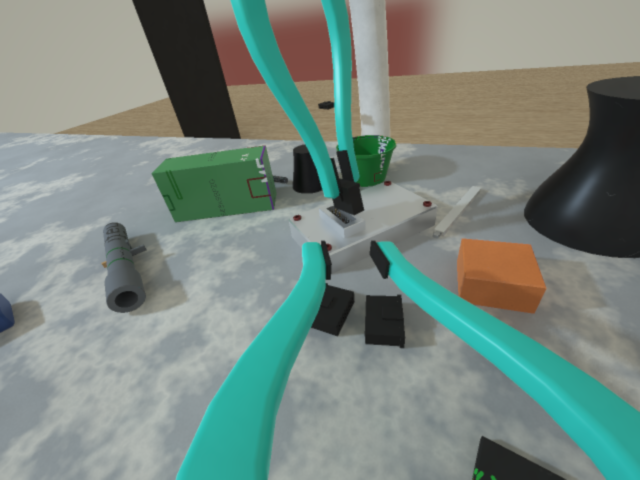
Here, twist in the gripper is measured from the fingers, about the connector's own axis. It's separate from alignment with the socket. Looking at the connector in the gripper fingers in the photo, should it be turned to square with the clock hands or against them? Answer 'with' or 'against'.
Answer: against
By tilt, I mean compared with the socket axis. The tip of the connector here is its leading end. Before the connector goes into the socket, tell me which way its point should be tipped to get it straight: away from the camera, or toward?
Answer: Away
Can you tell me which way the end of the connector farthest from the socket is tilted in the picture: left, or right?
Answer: Left
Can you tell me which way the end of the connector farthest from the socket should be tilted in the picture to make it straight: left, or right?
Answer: Right
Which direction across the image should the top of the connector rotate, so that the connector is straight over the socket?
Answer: Right
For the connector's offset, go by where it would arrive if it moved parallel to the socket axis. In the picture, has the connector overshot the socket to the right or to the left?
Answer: It has overshot to the right.
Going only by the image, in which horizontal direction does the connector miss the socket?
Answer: Rightward
